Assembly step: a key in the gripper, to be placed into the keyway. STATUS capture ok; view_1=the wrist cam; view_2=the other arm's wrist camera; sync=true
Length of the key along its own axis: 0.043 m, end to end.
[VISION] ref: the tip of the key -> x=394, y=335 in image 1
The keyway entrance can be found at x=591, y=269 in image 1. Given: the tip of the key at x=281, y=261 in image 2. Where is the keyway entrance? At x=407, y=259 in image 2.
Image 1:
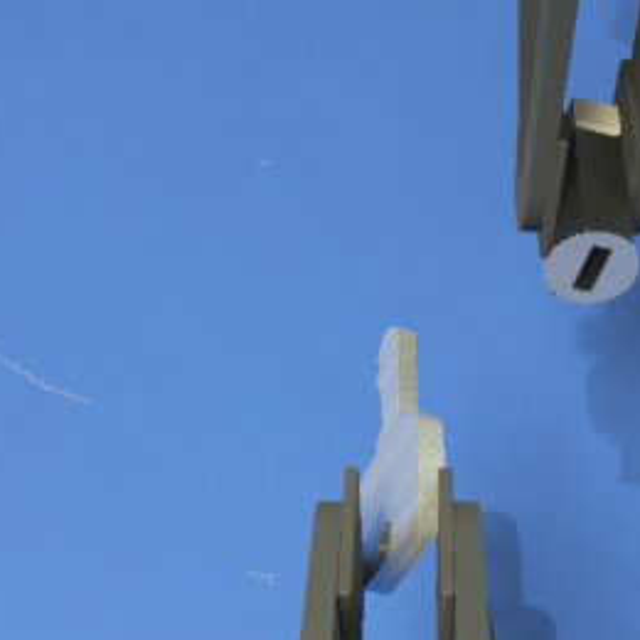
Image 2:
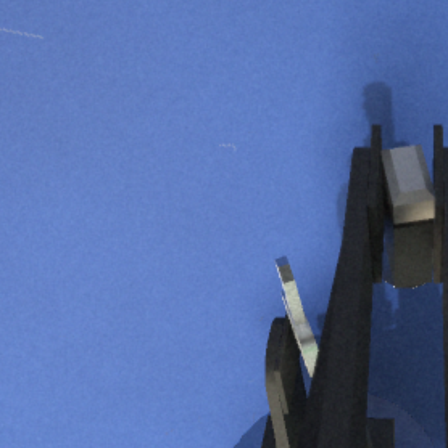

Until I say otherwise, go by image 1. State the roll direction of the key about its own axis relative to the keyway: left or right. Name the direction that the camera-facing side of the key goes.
right

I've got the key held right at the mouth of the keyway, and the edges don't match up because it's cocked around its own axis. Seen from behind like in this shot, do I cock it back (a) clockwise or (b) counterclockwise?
b
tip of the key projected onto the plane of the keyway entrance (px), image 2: x=275, y=238
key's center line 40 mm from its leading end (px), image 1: x=398, y=547
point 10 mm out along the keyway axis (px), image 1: x=595, y=317

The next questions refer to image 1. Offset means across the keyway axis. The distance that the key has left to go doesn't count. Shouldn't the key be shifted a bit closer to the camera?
Yes

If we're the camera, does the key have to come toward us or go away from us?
toward us

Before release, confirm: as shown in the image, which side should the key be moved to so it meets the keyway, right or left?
Right
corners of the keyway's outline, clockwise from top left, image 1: x=592, y=244, x=613, y=249, x=591, y=292, x=570, y=288

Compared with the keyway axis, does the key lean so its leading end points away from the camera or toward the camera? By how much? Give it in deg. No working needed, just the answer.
away, 3.9 deg

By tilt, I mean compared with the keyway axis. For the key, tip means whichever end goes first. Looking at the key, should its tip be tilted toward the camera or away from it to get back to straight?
toward

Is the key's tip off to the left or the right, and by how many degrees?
The left, 2.9°
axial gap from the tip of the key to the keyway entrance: 10 mm
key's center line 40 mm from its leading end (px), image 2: x=306, y=345
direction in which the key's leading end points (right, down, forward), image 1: [-0.02, -0.83, 0.56]

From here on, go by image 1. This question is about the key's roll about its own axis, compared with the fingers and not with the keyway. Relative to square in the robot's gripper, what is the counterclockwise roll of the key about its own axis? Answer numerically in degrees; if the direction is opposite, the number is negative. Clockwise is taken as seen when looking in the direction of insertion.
-25.4
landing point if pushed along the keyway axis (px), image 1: x=396, y=287
